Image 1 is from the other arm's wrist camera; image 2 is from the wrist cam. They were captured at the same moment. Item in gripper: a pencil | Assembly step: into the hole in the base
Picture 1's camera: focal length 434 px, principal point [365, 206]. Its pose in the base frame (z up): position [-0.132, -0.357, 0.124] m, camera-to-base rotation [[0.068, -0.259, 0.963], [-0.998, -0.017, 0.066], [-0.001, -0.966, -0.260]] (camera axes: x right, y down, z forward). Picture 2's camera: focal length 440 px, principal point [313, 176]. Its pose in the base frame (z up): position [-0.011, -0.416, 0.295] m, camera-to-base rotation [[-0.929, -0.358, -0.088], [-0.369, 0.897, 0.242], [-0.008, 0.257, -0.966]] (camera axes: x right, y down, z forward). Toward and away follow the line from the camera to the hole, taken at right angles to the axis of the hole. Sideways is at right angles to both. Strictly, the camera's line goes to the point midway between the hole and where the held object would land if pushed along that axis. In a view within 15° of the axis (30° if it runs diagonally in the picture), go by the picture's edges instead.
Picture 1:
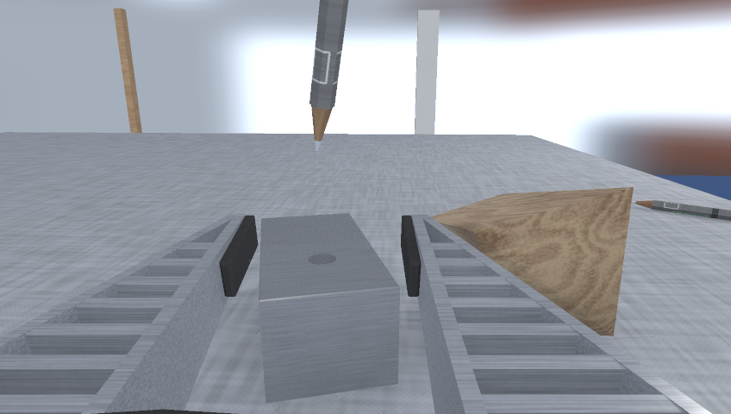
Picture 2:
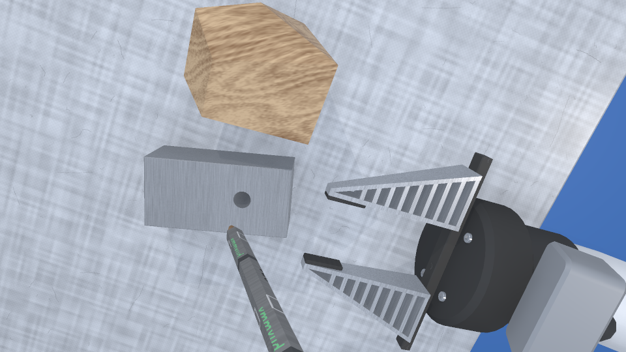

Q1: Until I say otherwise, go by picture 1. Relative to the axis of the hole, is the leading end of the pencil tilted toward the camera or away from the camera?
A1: away
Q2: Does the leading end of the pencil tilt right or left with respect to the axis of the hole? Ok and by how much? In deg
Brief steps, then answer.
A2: Leading end at [316, 150]
30 mm back along its center line: [328, 49]
If it were straight, that would be at [313, 46]
The difference has a component of 14.5 px right
At about 3.61 px/mm, that's 14.5 / 3.61 = 4.0 mm
Its tail end leans asin(4.0 / 30) = 8° that way, so its leading end points left
Answer: left, 8 degrees
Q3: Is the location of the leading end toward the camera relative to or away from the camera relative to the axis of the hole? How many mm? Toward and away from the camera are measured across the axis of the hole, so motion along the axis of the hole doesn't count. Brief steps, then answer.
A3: Picture 1: leading end at [316, 150], hole at [322, 258]
Picture 2: leading end at [230, 225], hole at [242, 199]
Let g be the gap along the axis, d the offset away from picture 1's camera, and s the offset to the right in picture 1
s ≈ -0.6 mm
In picture 1 it looks 32.8 mm out along the axis: 0.93 g + 0.37 d = 32.8
In picture 2 it looks 0.7 mm across the axis (right is positive): -0.95 d - 0.3 s = 0.7
Solving: g = 35.5 mm, d = -0.5 mm
Answer: toward, 0.5 mm
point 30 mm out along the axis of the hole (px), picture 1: [319, 168]
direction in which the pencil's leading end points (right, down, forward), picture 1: [-0.16, 0.85, 0.51]
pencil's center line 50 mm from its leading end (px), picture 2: [247, 264]
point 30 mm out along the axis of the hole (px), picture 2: [231, 219]
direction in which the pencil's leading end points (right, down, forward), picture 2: [-0.30, -0.17, 0.94]
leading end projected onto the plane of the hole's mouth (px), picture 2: [242, 201]
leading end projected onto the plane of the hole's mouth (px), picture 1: [320, 259]
